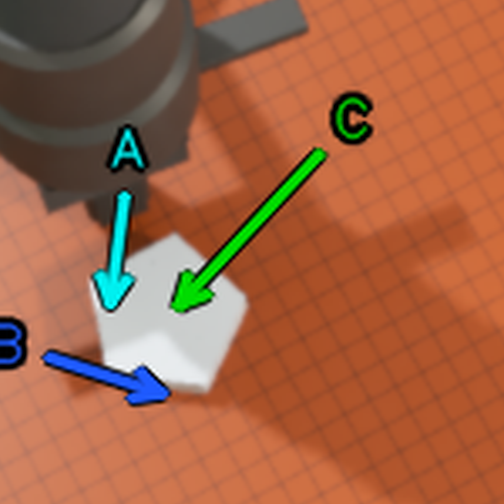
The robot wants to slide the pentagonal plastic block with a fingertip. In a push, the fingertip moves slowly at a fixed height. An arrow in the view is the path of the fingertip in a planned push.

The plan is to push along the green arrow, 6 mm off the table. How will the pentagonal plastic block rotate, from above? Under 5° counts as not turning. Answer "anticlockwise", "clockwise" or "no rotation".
no rotation
